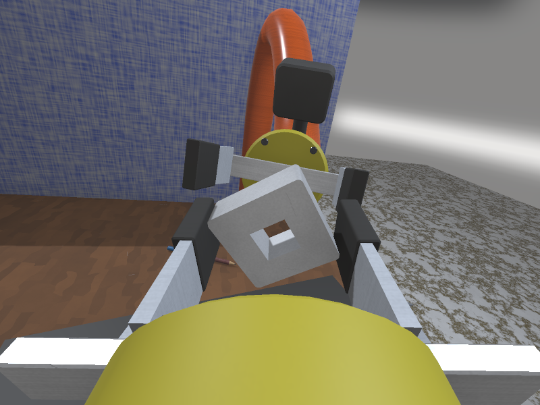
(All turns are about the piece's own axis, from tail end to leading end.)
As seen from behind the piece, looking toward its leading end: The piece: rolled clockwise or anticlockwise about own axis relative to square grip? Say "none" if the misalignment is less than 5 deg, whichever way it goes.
anticlockwise
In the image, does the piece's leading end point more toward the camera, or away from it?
away
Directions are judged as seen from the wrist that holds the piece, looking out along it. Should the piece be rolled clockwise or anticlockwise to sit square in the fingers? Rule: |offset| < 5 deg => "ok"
clockwise
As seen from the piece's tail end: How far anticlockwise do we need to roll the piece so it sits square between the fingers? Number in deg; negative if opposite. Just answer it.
-28
